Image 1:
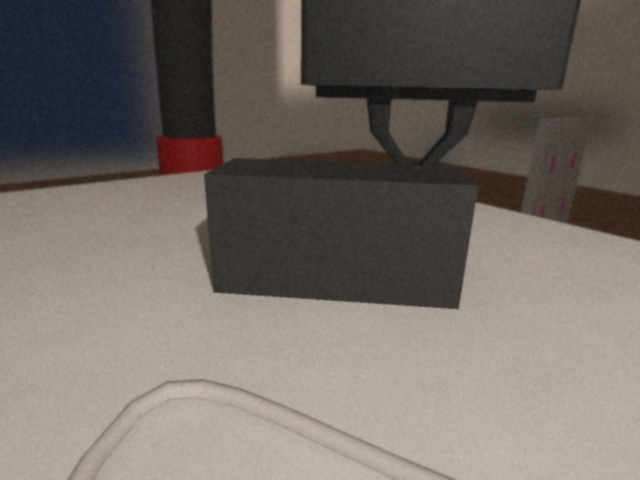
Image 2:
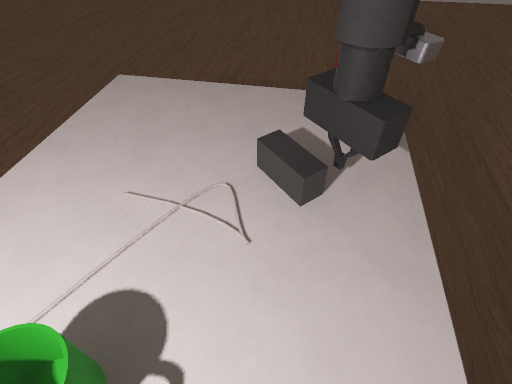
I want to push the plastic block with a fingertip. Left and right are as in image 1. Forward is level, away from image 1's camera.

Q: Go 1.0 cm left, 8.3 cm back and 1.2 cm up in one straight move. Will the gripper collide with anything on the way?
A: Yes
